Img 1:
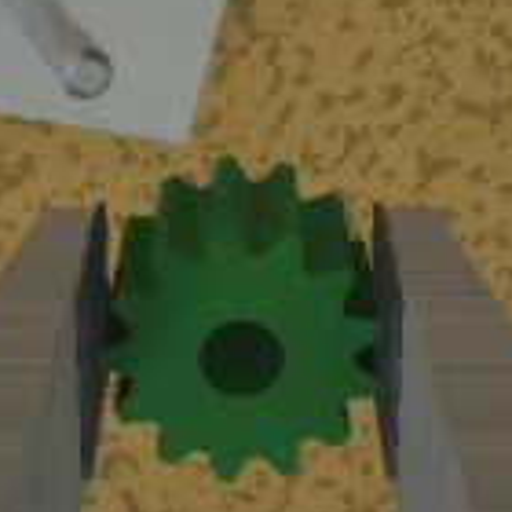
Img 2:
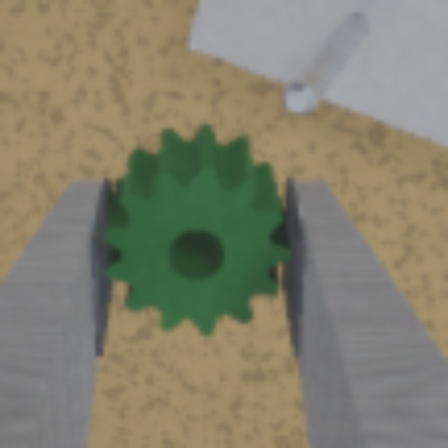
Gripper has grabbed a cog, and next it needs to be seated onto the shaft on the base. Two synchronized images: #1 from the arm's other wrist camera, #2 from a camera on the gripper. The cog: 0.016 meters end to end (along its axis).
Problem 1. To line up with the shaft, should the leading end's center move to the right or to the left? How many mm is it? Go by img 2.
right, 1.1 mm
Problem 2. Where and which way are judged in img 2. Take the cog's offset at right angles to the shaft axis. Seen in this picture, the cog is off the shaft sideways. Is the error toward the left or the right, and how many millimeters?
Toward the left, 1.1 mm
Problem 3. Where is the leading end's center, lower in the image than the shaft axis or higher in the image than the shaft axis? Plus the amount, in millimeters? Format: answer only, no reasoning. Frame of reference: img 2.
higher, 2.0 mm
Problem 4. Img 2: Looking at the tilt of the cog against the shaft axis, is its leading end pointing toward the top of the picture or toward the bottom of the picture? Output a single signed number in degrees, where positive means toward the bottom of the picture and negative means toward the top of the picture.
0
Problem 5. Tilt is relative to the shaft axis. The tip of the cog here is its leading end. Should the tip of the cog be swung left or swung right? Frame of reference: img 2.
It should be swung right.
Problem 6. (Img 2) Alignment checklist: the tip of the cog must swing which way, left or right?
right
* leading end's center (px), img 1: (241, 275)
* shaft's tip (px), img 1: (89, 76)
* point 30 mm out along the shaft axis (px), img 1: (159, 166)
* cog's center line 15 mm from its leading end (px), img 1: (241, 356)
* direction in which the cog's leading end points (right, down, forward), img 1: [-0.01, -0.36, 0.93]
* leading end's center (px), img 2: (196, 202)
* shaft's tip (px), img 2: (296, 102)
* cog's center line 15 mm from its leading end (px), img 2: (196, 253)
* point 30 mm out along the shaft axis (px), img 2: (250, 160)
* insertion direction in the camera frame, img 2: [0.30, -0.34, 0.89]
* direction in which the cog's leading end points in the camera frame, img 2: [-0.01, -0.36, 0.93]
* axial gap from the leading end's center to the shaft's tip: 52.3 mm
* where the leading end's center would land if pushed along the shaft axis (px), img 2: (290, 90)
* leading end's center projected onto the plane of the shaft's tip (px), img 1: (99, 92)
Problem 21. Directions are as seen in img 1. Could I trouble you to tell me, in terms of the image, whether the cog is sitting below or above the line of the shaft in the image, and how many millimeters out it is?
Below, 2.0 mm
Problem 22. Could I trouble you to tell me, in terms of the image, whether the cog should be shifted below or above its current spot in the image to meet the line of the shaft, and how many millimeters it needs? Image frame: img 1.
Above, 2.0 mm
